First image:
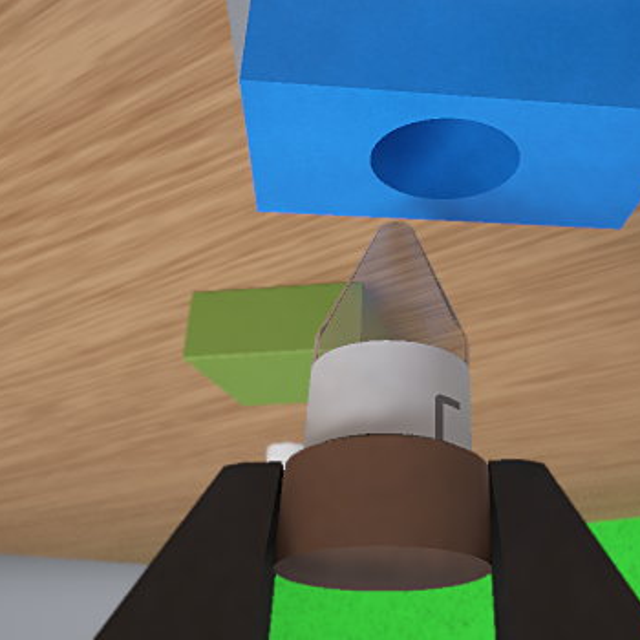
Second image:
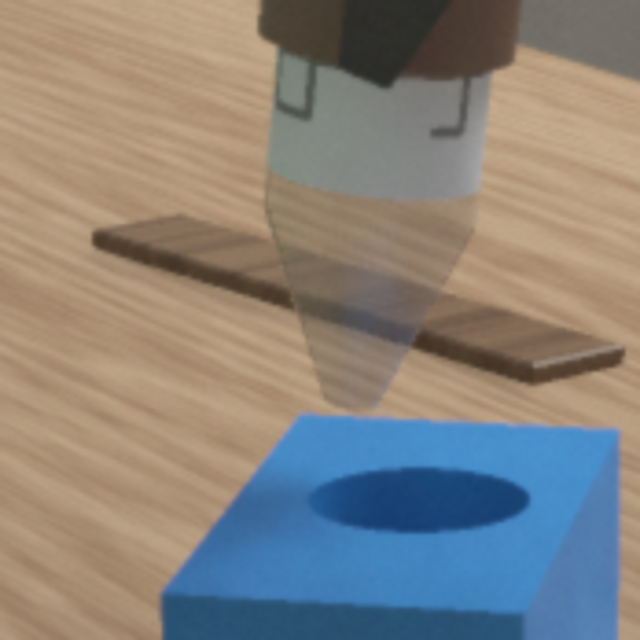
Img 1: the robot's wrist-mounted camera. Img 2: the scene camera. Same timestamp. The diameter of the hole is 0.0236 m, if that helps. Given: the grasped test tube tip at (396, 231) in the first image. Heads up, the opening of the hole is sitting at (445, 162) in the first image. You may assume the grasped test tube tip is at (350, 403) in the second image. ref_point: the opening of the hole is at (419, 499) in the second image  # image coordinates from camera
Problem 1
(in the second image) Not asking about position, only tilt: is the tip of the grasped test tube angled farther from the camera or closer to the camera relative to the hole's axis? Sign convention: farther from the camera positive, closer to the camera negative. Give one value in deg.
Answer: 0
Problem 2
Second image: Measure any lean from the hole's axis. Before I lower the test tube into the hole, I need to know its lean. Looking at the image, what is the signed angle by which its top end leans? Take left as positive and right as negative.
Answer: -6°
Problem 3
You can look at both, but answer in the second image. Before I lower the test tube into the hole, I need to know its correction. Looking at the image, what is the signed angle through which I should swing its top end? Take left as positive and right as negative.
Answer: 6°
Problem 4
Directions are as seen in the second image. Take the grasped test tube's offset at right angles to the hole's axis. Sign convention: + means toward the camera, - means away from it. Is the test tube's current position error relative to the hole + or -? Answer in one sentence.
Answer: The error is -.
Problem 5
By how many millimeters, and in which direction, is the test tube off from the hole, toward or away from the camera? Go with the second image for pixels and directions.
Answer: 8.4 mm away from the camera
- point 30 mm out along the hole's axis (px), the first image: (449, 345)
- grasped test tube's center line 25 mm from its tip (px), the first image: (390, 378)
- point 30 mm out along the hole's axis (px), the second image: (416, 217)
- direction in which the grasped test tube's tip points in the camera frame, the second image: [-0.12, 0.91, 0.39]
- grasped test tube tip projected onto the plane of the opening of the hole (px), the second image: (352, 477)
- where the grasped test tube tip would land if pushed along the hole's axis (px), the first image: (397, 187)
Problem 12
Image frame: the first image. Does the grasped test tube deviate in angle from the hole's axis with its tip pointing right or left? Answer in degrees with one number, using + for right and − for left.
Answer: 1
